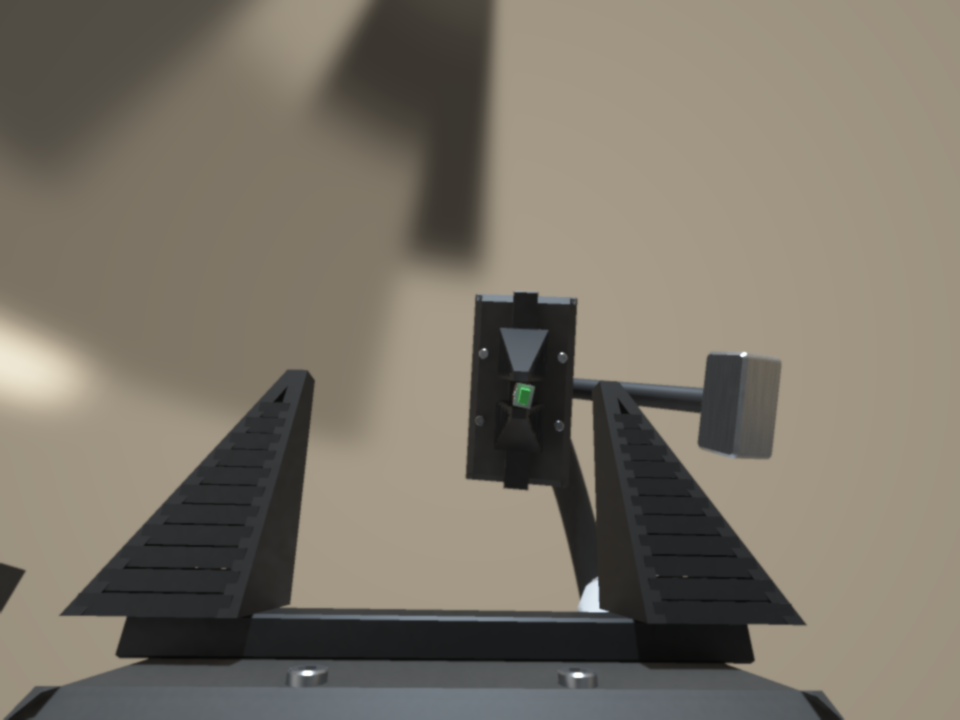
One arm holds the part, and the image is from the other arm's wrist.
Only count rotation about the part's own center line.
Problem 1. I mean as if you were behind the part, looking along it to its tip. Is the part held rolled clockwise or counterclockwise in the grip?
Counterclockwise

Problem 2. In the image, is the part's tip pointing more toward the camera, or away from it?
Toward

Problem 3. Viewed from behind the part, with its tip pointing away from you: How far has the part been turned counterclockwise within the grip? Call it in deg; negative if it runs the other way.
9
